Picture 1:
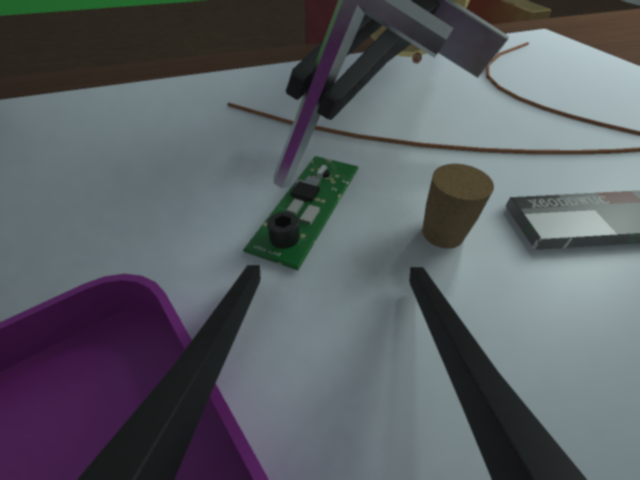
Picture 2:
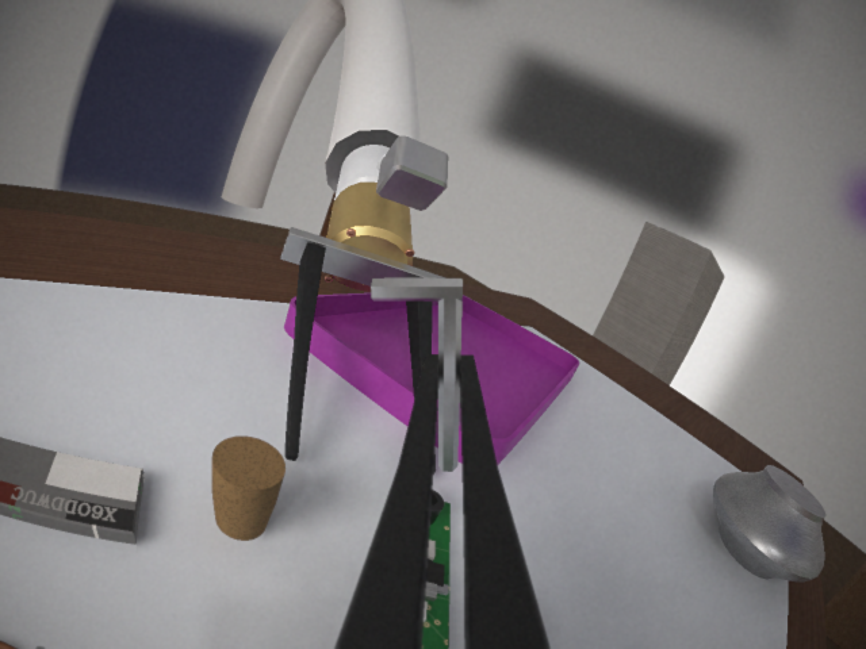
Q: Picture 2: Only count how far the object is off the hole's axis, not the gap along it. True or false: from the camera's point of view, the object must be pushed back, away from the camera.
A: True
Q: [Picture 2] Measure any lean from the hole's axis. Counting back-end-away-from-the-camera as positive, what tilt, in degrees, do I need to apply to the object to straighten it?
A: 7.9 degrees
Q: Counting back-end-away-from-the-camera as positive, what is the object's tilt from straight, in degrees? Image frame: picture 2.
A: -7.9 degrees
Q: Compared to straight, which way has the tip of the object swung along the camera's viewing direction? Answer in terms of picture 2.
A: Away from the camera
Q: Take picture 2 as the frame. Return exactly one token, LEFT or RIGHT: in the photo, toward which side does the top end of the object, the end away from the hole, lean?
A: LEFT
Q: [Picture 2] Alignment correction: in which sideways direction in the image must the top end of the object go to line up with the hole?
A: Right
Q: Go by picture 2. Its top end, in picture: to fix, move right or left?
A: right
